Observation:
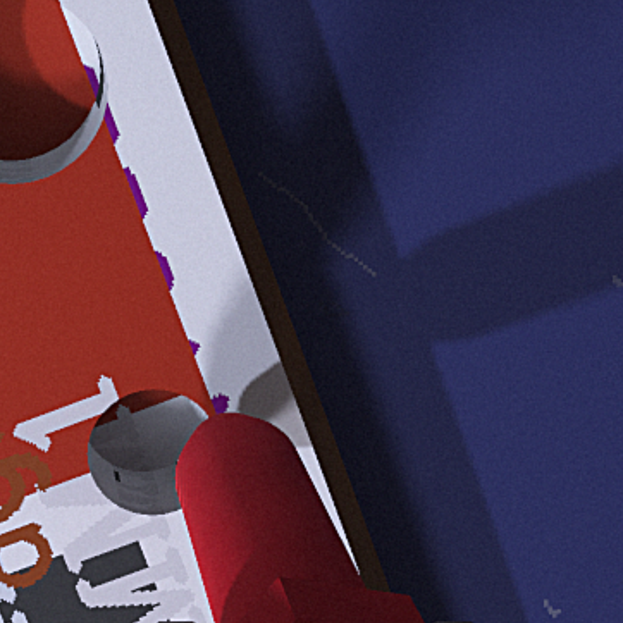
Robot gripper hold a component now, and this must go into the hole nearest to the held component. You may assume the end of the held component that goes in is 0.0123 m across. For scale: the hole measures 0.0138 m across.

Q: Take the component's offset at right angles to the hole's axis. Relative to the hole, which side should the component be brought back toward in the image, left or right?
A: Left
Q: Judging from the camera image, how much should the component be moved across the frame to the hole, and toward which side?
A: 7.4 mm toward the left
